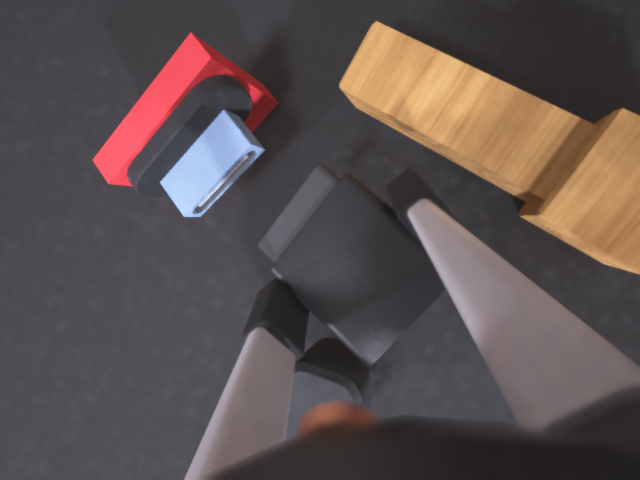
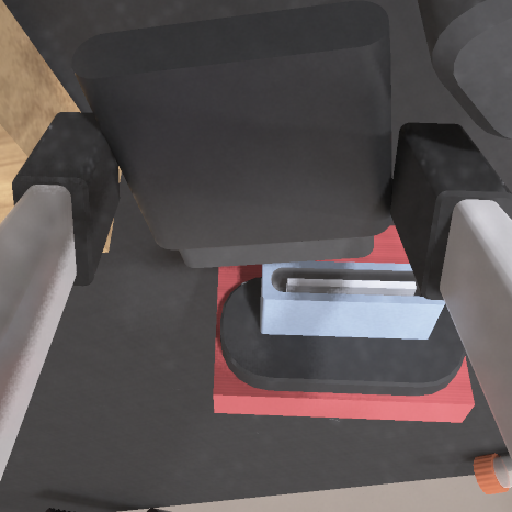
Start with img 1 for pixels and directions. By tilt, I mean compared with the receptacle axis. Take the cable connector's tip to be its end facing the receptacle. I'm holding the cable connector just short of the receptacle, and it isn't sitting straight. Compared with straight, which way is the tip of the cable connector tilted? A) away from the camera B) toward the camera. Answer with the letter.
A
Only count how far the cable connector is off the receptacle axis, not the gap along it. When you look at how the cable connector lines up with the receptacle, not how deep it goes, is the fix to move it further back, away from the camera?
Yes
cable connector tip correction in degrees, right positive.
9
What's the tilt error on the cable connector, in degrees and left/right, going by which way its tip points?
9° left
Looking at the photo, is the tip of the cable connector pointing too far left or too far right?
It's pointing too far left.
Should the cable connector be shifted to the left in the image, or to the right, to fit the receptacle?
It should be shifted to the left.
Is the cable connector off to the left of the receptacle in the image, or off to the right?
It's off to the right.
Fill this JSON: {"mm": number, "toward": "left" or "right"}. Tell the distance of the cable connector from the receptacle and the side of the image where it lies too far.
{"mm": 12.6, "toward": "right"}
